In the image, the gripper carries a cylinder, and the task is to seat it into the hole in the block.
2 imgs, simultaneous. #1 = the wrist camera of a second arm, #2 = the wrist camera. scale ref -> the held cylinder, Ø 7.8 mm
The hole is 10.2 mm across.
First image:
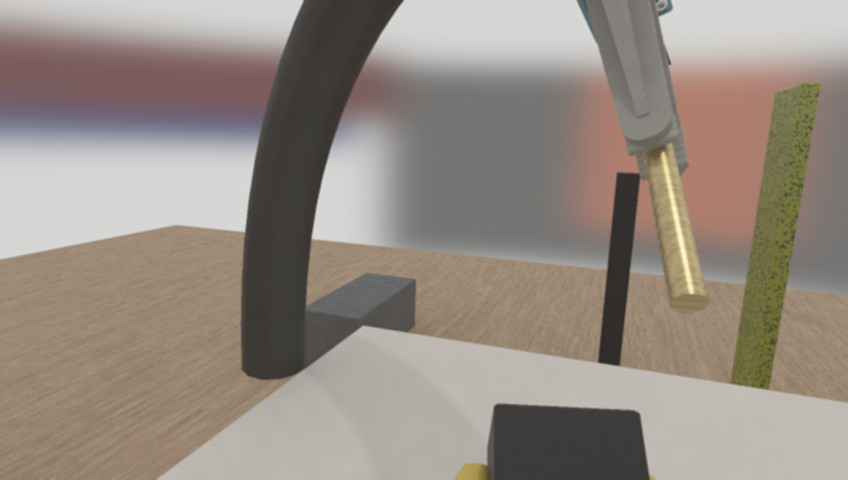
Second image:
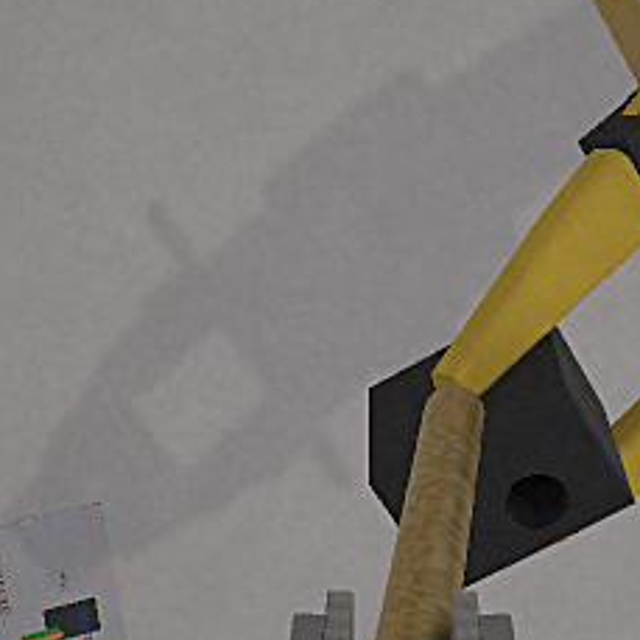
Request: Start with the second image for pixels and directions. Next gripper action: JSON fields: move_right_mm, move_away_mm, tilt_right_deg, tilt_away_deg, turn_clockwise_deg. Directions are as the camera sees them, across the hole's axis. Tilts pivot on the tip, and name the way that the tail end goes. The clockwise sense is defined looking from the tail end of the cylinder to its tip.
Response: {"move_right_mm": 9.4, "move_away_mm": 32.6, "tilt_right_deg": 8, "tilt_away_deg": 1, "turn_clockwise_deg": 0}
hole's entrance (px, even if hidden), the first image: (535, 423)
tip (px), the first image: (688, 303)
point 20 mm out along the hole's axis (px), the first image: (531, 330)
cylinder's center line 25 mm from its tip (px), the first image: (671, 218)
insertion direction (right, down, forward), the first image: [-0.07, 0.84, -0.54]
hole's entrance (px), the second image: (537, 502)
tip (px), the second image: (454, 413)
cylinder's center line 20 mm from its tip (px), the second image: (440, 493)
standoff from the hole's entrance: 26.7 mm
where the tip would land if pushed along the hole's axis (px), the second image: (444, 328)
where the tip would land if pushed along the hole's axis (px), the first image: (717, 430)
